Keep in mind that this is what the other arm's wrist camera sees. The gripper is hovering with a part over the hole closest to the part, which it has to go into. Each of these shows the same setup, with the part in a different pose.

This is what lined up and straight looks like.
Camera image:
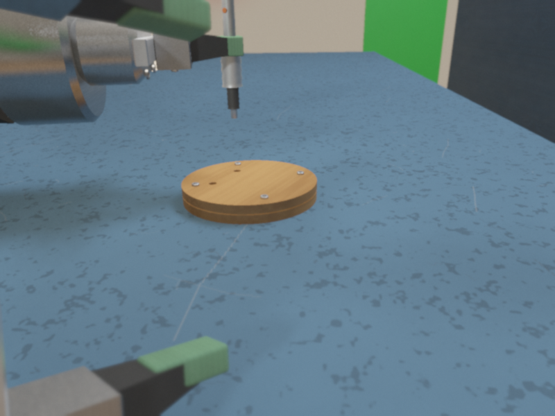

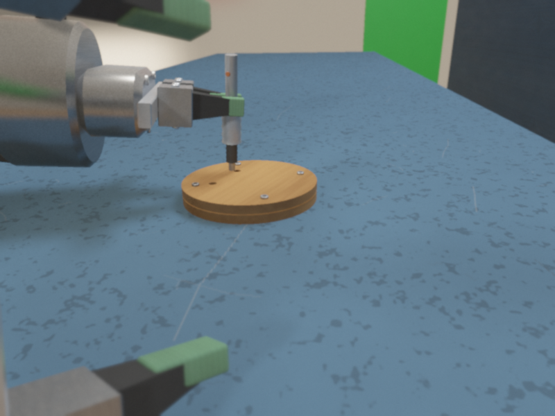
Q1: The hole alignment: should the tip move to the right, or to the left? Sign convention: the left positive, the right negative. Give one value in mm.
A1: -3.2
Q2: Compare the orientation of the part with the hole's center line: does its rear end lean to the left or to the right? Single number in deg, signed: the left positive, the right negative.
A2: -3
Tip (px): (231, 169)

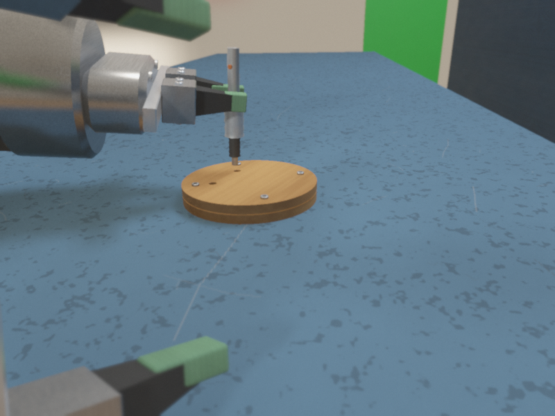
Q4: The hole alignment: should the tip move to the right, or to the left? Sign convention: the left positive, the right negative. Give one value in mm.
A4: -1.2
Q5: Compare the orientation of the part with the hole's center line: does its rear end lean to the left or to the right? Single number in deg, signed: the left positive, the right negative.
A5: -2
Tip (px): (234, 164)

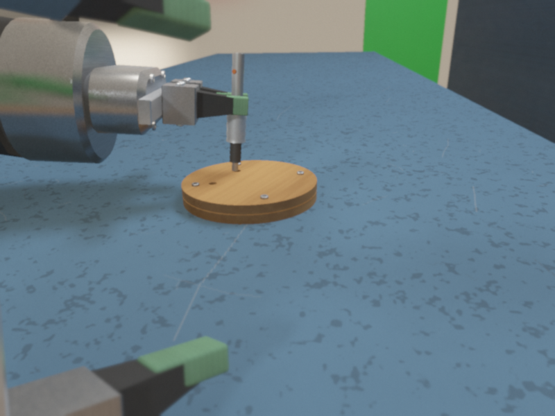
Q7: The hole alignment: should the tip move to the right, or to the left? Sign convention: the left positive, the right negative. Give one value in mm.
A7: -1.4
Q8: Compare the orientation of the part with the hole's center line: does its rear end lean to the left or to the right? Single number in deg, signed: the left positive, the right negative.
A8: -5
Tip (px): (234, 170)

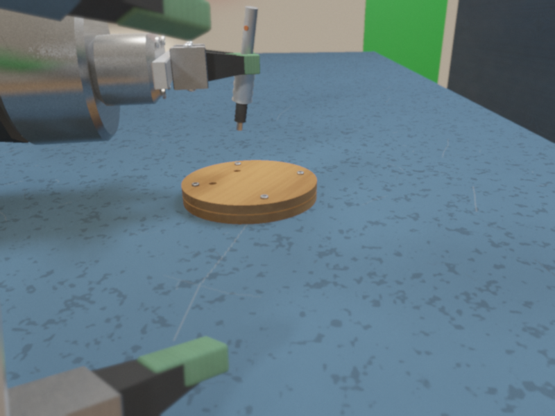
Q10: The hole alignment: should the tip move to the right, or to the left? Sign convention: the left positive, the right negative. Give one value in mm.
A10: 2.5
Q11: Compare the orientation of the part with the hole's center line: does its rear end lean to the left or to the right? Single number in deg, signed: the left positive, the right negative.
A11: -8
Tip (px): (239, 129)

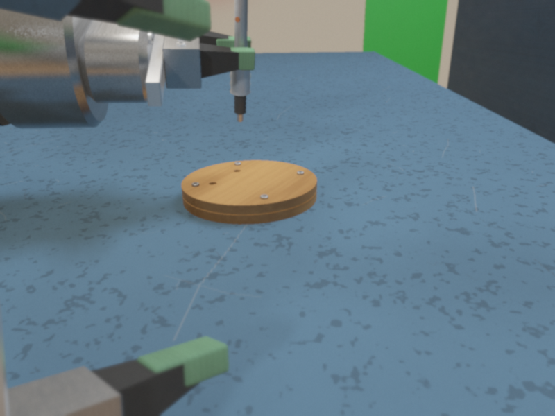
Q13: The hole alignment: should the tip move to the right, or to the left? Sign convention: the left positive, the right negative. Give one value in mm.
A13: 3.2
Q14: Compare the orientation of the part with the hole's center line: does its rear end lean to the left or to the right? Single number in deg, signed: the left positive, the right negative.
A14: -3
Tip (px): (240, 120)

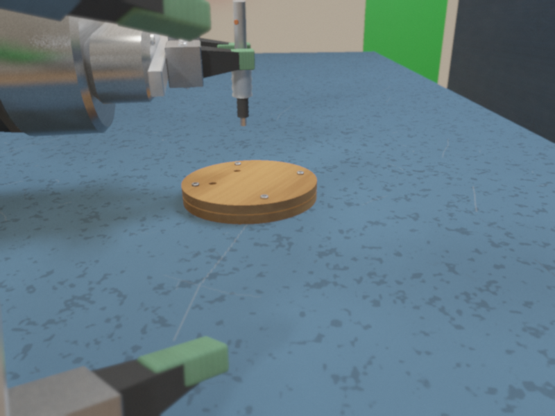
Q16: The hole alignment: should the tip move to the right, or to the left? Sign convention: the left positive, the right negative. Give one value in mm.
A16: 5.1
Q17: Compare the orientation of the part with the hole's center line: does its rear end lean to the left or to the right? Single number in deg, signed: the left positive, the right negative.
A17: -1
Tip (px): (243, 125)

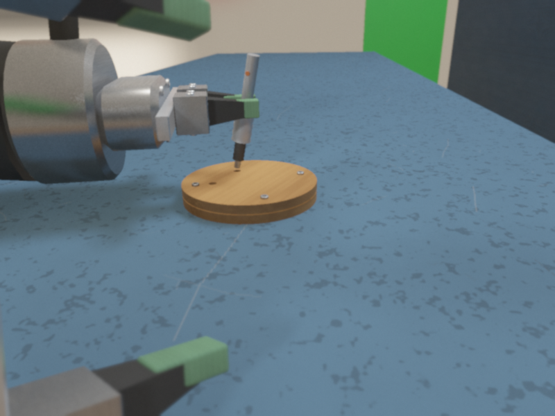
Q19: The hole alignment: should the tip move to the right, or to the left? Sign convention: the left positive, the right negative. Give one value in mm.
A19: 0.0
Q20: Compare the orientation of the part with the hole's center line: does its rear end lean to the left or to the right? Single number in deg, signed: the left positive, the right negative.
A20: -11
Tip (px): (237, 167)
